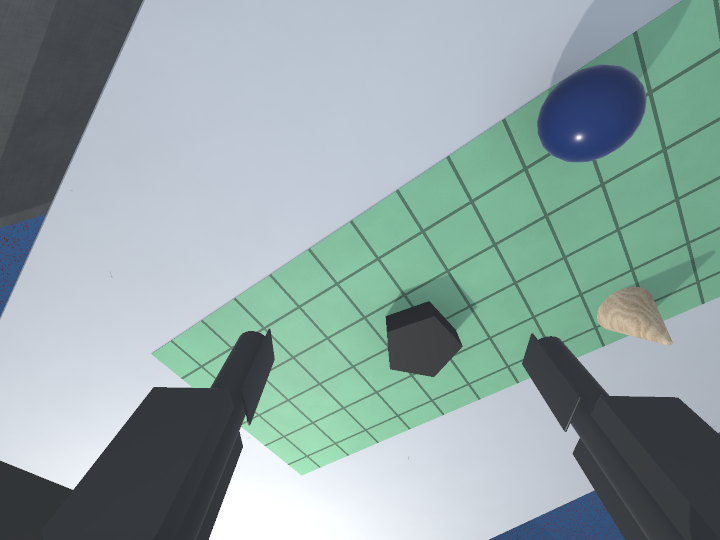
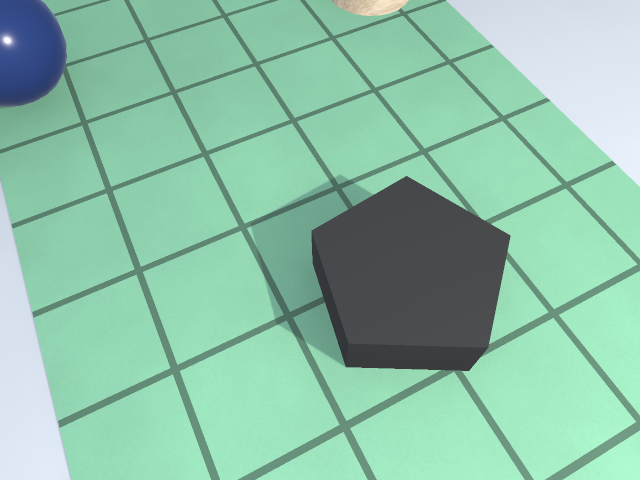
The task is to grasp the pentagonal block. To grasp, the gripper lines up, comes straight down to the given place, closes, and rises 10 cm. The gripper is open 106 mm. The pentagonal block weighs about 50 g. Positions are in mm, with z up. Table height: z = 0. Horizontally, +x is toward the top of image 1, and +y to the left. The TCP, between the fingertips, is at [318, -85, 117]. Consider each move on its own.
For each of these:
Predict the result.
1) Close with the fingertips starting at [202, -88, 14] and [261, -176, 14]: It's held firmly, and lifts cleanly.
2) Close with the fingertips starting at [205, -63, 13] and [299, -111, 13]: It slips out as the fingers close.
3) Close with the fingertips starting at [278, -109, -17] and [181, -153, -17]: A finger hits the table on the way in.
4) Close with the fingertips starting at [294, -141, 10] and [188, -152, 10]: A finger catches its edge, and pushes it aside.
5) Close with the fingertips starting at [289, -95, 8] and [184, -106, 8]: It's held firmly, and lifts cleanly.
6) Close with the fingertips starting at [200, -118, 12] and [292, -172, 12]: It's held firmly, and lifts cleanly.
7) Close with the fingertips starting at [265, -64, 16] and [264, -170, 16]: It slips out as the fingers close.
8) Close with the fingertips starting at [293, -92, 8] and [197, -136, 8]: It's held firmly, and lifts cleanly.
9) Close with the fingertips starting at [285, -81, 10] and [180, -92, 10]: It's held firmly, and lifts cleanly.
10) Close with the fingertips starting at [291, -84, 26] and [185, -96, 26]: The fingers miss it, and close on air.
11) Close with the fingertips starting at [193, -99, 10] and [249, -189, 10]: It slips out as the fingers close.
